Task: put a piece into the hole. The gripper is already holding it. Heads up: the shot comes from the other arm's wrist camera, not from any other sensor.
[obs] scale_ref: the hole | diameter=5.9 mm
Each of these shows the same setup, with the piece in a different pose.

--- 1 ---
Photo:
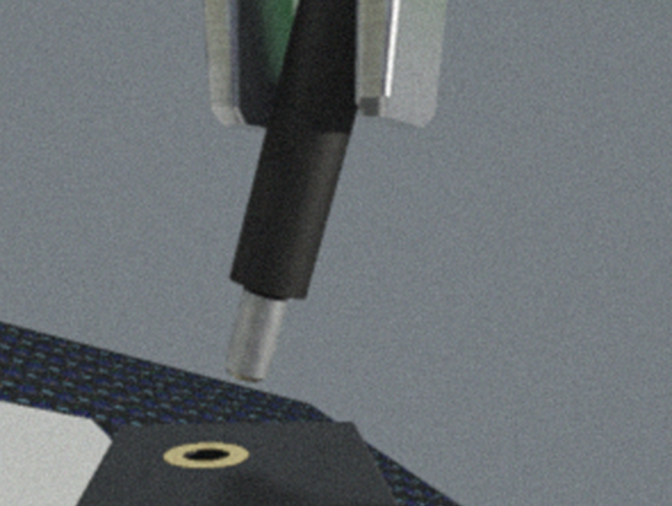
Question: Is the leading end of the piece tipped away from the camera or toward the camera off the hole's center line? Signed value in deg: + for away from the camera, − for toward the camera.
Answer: 4
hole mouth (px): (206, 455)
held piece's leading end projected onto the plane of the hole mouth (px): (245, 459)
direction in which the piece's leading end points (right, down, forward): [-0.25, 0.94, 0.24]

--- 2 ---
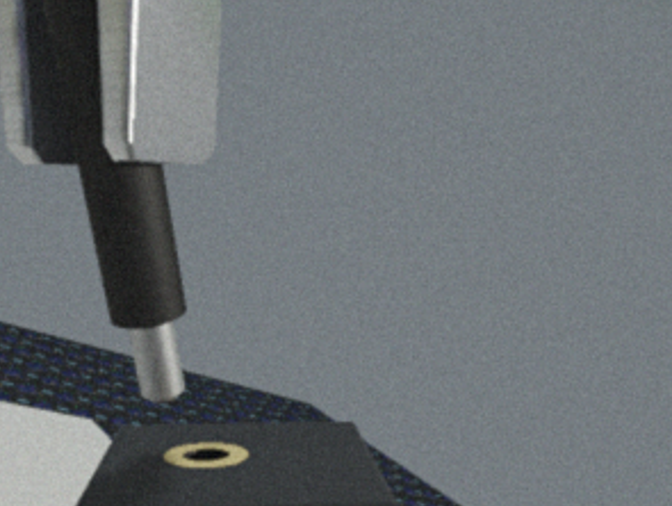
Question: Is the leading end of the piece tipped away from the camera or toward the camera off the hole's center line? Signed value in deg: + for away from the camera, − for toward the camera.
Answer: 13
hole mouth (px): (206, 455)
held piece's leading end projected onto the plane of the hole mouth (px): (165, 448)
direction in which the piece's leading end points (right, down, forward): [0.12, 0.90, 0.42]

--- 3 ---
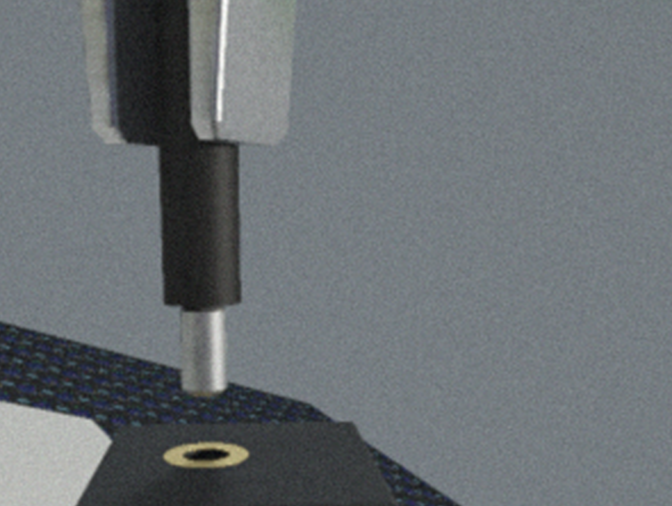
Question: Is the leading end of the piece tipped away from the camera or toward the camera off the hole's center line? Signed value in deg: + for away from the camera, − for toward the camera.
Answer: 0
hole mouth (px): (206, 455)
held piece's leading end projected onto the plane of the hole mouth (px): (206, 455)
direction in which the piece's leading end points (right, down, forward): [0.01, 0.98, 0.19]

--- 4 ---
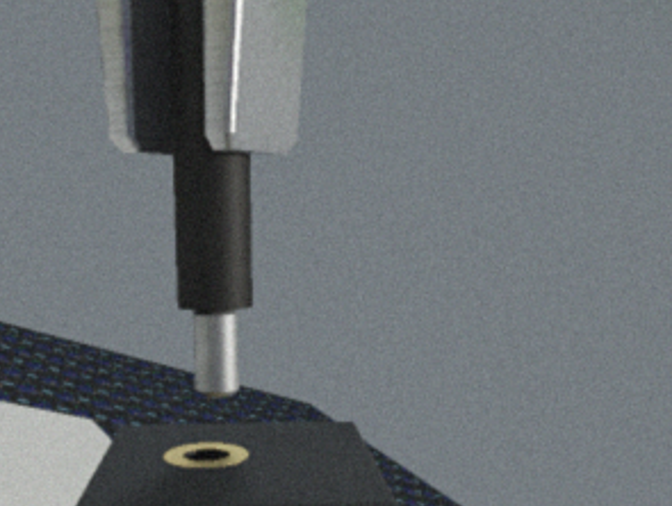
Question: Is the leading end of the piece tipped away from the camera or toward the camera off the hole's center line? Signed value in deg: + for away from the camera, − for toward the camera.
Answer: 0
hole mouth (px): (206, 455)
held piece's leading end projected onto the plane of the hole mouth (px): (218, 448)
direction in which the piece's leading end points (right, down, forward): [0.01, 0.98, 0.19]

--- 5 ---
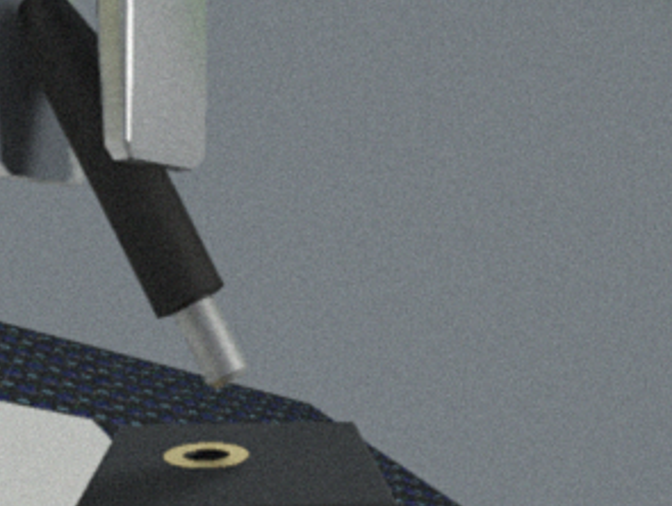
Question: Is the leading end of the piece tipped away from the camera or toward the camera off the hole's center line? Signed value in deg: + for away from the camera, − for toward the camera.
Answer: -15
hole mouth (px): (206, 455)
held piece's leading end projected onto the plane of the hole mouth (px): (232, 453)
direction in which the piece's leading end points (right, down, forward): [0.45, 0.89, -0.03]

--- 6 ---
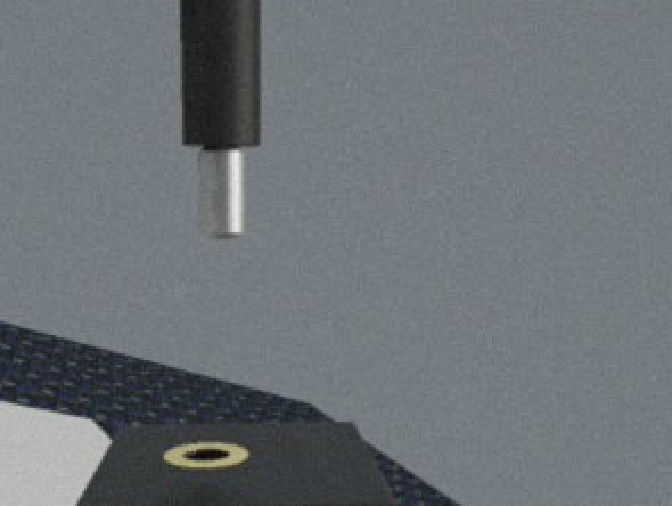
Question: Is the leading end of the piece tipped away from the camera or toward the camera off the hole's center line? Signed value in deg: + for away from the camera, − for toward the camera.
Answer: 1
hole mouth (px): (206, 455)
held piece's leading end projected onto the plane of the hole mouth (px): (226, 446)
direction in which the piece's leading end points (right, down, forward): [0.00, 0.98, 0.21]

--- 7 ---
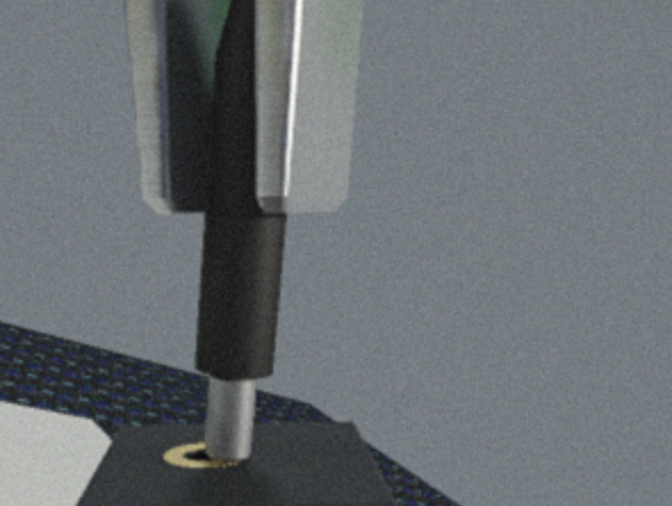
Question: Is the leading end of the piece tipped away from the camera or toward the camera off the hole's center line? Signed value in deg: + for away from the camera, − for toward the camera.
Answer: 3
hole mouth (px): (206, 455)
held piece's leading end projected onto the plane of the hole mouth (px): (226, 460)
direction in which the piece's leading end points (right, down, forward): [-0.09, 0.97, 0.23]

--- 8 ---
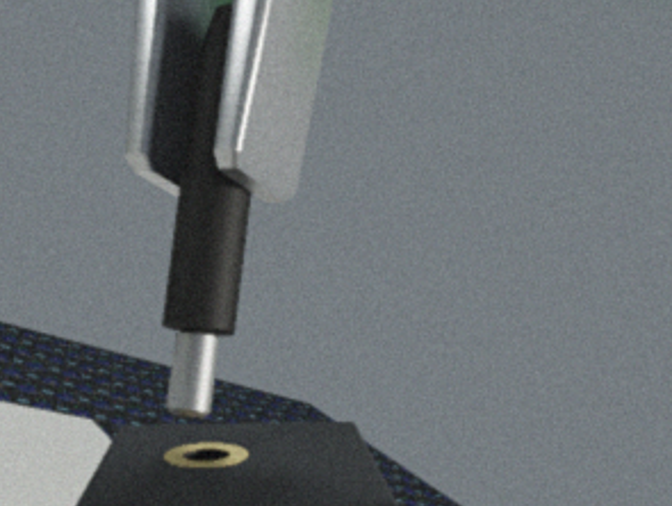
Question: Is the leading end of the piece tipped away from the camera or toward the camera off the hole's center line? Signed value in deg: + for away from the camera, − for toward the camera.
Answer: -15
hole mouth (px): (206, 455)
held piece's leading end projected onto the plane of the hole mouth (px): (188, 449)
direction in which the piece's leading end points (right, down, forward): [-0.12, 0.99, -0.08]
